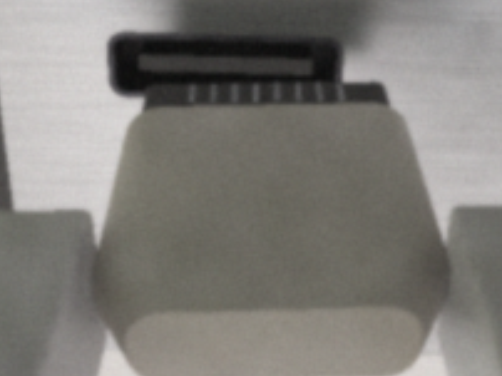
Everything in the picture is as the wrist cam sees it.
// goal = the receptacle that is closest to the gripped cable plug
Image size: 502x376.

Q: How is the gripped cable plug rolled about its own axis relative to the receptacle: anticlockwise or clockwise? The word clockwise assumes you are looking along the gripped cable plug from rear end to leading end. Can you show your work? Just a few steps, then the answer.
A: Across its leading end, its midline runs from (147, 110) to (384, 106)
Matched to the receptacle, that would run from (146, 106) to (384, 110)
So it's rolled about 2° anticlockwise
Final answer: anticlockwise
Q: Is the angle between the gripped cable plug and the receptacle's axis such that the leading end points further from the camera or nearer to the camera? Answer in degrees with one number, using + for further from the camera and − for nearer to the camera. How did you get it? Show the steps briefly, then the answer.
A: If it were straight, the gripped cable plug would be seen about 29° from end-on
It's seen about 31° from end-on
Its rear end leans 31 - 29 = 2° further from the camera, so its leading end points nearer to the camera
Final answer: -2
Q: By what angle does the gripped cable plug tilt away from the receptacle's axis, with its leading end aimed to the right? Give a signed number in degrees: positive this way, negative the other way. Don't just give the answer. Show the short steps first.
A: Leading end at (266, 108)
30 mm back along its center line: (273, 317)
If it were straight, that would be at (265, 307)
The difference has a component of 8.8 px to the right
At about 13.39 px/mm, that's 8.8 / 13.39 = 0.7 mm
Its rear end leans asin(0.7 / 30) = 1° that way, so its leading end points to the left
Final answer: -1
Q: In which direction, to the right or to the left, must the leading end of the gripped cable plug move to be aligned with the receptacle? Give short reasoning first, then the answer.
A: Leading end at (266, 108), receptacle at (225, 68)
Gap along the axis ≈ 9.5 mm
Pushed straight in, it lands at (266, 68)
Its miss has a component of 40.7 px to the right
Scale that way ≈ 8.58 px/mm
Offset = 40.7 / 8.58 = 4.7 mm
Final answer: left
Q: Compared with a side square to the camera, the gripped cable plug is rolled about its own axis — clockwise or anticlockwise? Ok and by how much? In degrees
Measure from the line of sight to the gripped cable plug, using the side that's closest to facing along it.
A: 1 degree clockwise
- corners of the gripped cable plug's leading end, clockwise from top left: (144, 84), (386, 80), (382, 131), (149, 136)
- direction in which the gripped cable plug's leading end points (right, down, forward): [-0.04, -0.48, 0.88]
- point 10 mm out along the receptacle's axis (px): (221, 110)
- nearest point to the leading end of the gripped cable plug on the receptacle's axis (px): (221, 108)
